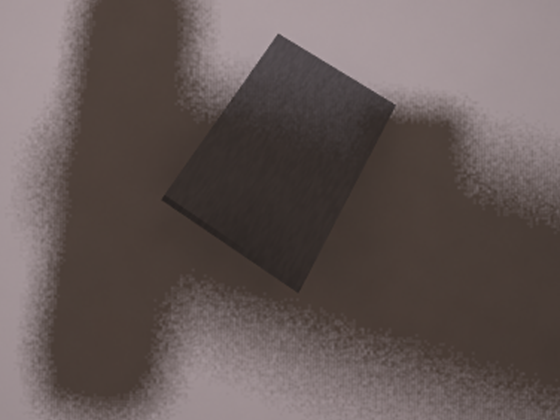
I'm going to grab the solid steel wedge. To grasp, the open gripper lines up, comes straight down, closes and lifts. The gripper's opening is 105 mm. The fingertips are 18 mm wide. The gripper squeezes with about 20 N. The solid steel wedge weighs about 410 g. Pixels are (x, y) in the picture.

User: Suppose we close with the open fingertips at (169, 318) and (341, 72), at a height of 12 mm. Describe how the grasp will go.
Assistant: It slips out of the fingers as they lift.
